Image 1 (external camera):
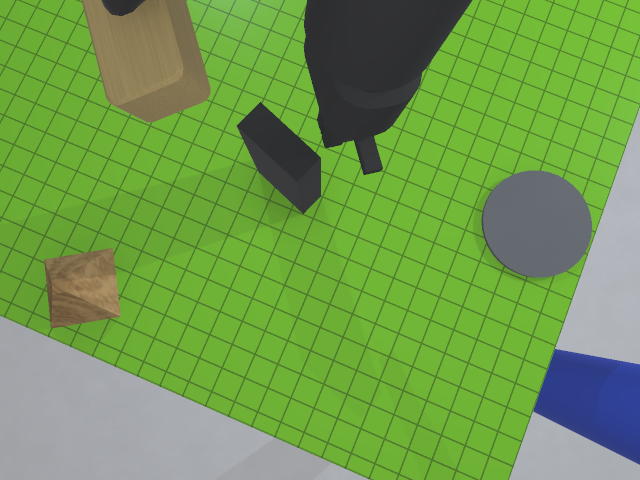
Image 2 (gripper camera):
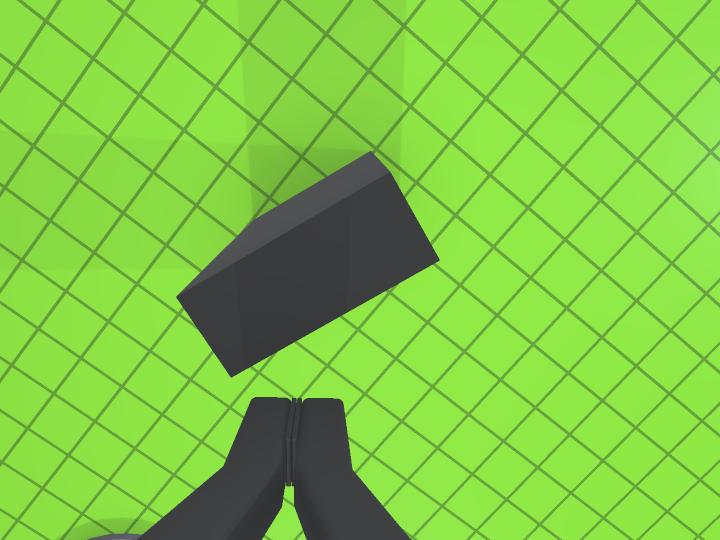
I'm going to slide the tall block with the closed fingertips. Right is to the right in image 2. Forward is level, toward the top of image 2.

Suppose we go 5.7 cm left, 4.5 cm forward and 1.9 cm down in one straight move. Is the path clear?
No.
